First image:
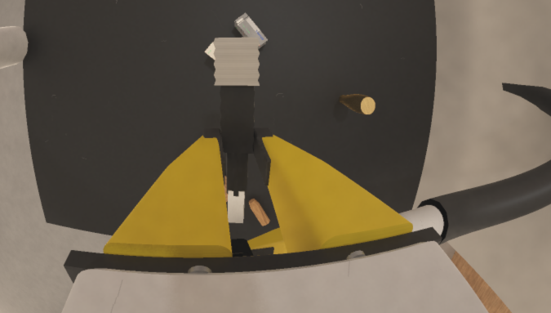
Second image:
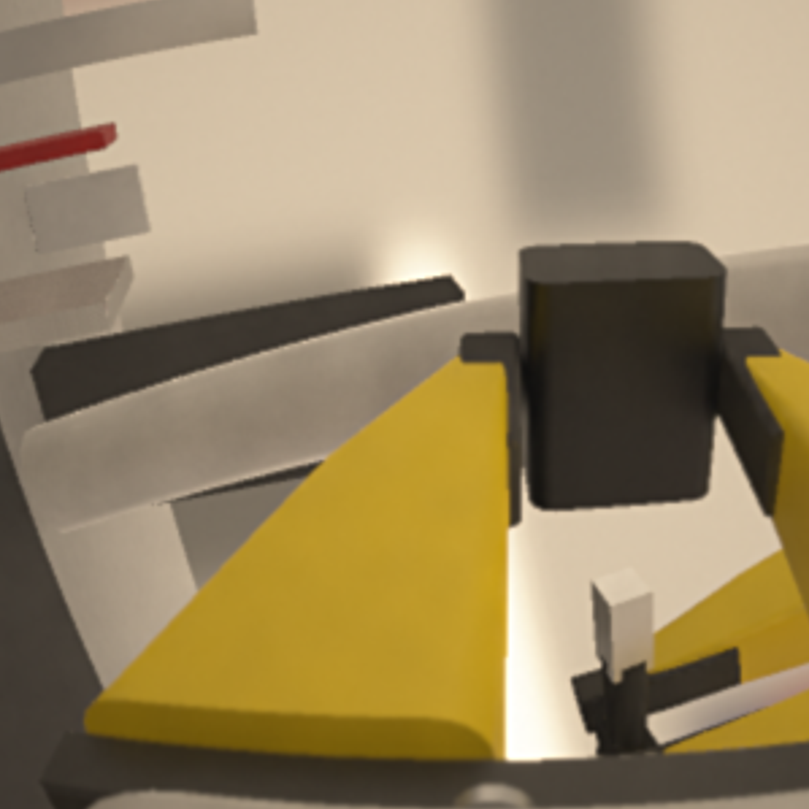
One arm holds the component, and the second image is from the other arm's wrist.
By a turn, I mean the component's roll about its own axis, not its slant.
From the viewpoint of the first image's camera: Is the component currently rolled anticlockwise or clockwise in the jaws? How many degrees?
10° clockwise
